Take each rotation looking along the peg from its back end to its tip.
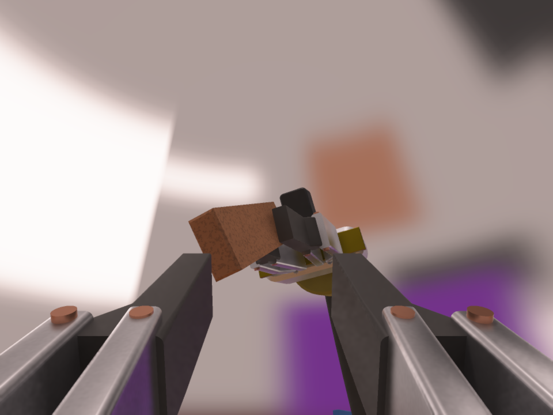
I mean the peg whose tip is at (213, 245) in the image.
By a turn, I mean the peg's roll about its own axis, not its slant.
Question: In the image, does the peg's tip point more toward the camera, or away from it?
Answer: Toward
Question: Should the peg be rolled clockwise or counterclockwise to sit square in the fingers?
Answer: Counterclockwise
